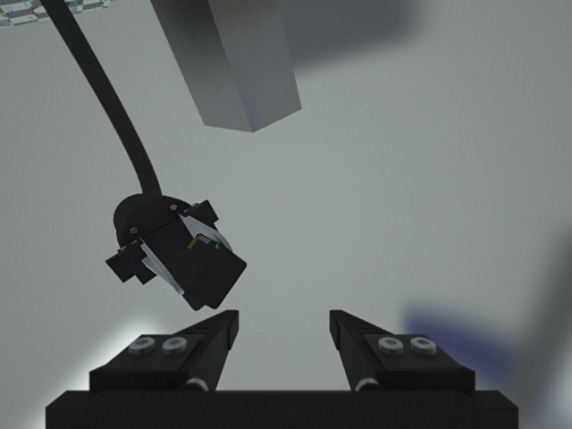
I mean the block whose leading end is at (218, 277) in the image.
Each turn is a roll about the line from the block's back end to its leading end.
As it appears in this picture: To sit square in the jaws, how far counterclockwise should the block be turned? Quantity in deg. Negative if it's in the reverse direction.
-20
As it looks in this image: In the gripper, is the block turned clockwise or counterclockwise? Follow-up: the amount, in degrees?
20 deg counterclockwise
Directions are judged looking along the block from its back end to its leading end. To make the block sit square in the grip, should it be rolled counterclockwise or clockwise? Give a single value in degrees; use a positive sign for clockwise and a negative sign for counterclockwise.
-20
